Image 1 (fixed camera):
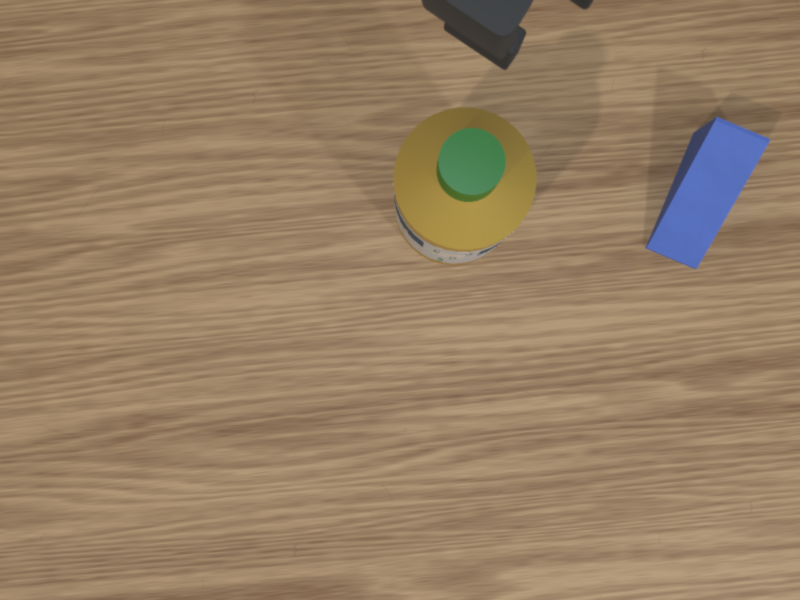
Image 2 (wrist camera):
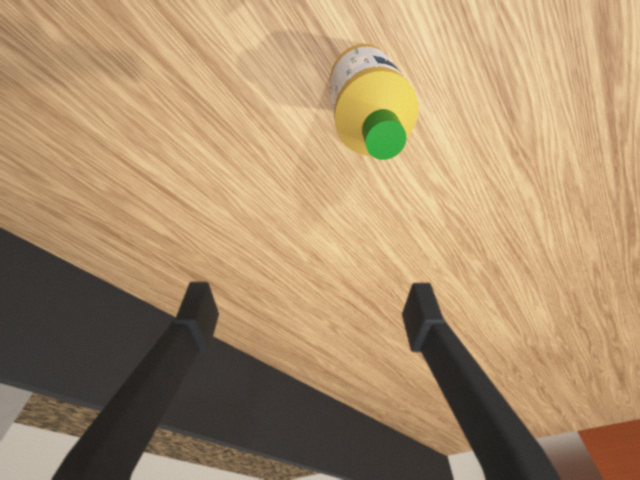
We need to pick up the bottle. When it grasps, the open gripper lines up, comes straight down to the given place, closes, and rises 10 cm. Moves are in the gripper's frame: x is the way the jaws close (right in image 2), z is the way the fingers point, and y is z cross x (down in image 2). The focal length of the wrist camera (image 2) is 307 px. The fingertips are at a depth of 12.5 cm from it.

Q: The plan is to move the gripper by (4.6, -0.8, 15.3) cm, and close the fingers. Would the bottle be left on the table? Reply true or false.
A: false

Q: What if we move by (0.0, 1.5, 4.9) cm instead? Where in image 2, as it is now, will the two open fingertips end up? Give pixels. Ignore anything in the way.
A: (241, 243) and (381, 244)

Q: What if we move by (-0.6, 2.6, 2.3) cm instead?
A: (224, 294) and (374, 294)

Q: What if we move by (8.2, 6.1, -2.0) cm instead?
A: (396, 407) and (550, 406)

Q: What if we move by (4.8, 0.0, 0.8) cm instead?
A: (332, 284) and (511, 285)

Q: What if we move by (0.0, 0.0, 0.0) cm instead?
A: (215, 297) and (405, 298)

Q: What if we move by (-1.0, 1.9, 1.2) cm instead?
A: (208, 302) and (371, 303)

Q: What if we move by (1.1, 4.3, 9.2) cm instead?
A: (272, 232) and (379, 233)

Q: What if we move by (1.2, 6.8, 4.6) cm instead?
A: (270, 305) and (386, 305)
